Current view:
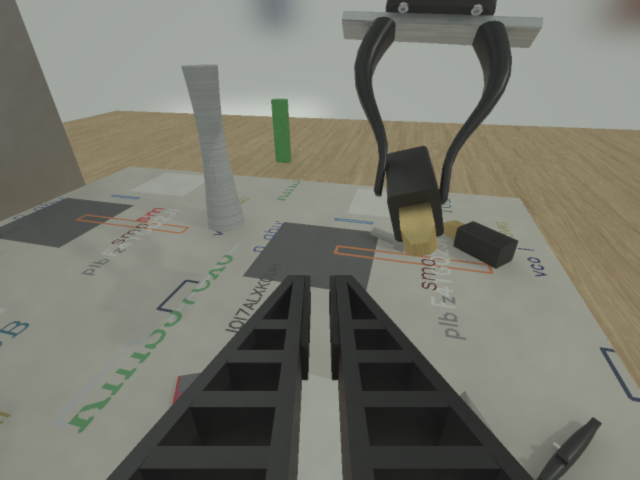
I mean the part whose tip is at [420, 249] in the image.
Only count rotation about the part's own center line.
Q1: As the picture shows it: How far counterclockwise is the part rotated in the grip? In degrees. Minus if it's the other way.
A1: 17.7
